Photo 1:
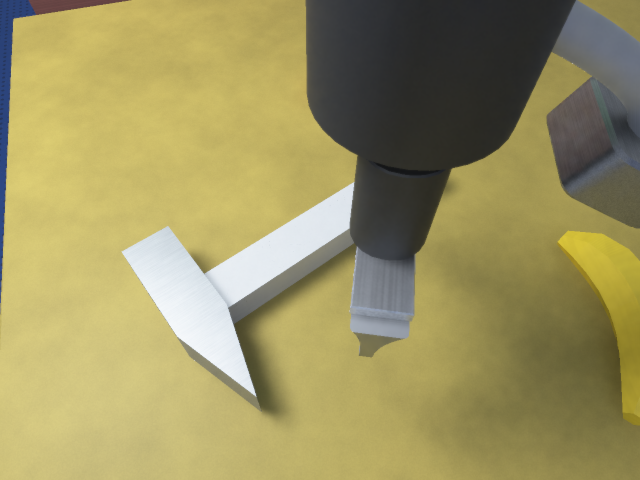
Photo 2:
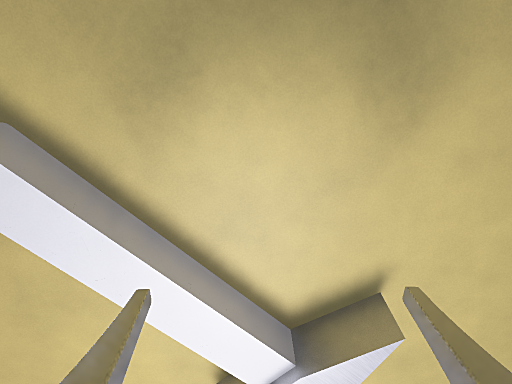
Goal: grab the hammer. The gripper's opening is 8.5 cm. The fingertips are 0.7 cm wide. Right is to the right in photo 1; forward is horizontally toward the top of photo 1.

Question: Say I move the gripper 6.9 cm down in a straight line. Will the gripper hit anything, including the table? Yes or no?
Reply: Yes
